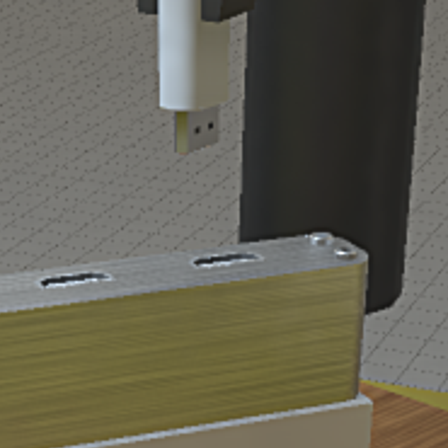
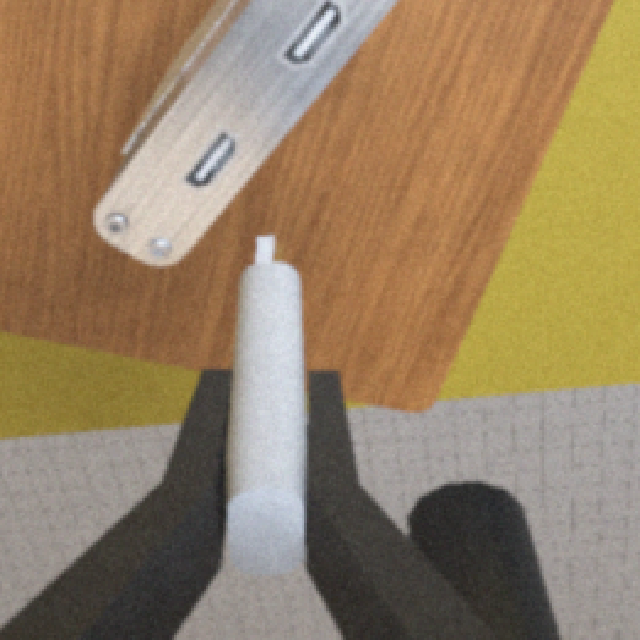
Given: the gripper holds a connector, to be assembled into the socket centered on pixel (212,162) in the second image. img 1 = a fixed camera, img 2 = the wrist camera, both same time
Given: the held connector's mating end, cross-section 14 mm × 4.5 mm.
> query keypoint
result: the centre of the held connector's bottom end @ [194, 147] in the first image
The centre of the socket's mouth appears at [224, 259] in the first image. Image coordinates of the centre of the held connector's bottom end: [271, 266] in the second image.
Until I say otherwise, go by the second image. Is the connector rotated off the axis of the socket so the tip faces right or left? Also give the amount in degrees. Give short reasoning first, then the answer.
Tip at [271, 266]
30 mm back along its center line: [268, 418]
If it were straight, that would be at [255, 410]
The difference has a component of 14.9 px right
At about 7.21 px/mm, that's 14.9 / 7.21 = 2.1 mm
Its back end leans asin(2.1 / 30) = 4° that way, so its tip points left
=> 4° left

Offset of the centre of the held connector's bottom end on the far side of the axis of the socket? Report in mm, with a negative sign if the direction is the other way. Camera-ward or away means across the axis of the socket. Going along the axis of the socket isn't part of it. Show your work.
The second image: tip at [271, 266], socket at [212, 162]
The first image: tip at [194, 147], socket at [224, 259]
Let g be the gap along the axis, d the offset away from the second image's camera, and s the offset to the right in the second image
s ≈ 14.8 mm
In the second image it looks 15.0 mm out along the axis: 0.53 g + 0.84 d - 0.09 s = 15.0
In the first image it looks 23.3 mm out along the axis: 0.95 g + 0.25 d + 0.19 s = 23.3
Solving: g = 19.7 mm, d = 7.0 mm
=> +7.0

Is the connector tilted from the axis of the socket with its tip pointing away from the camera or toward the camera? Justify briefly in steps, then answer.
If it were straight, the connector would be seen about 39° from end-on
It's seen about 42° from end-on
Its back end leans 42 - 39 = 3° away from the camera, so its tip points toward the camera
=> toward

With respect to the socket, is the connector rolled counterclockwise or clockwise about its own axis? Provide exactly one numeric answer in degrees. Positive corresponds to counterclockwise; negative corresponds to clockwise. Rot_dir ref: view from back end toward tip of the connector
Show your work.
Across its tip, its midline runs from [258, 266] to [283, 265]
Matched to the socket, that would run from [261, 260] to [281, 271]
So it's rolled about 37° counterclockwise
=> +37
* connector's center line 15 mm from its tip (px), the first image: [194, 75]
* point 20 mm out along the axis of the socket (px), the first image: [228, 166]
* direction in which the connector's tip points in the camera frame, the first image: [0.02, 0.92, 0.40]
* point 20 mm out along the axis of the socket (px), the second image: [194, 220]
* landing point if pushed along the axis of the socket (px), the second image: [278, 203]
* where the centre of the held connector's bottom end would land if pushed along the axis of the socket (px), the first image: [191, 237]

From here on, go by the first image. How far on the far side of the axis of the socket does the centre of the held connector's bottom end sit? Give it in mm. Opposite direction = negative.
+14.7

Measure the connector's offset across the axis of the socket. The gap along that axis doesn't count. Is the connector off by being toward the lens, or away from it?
Away from the lens, 14.7 mm.
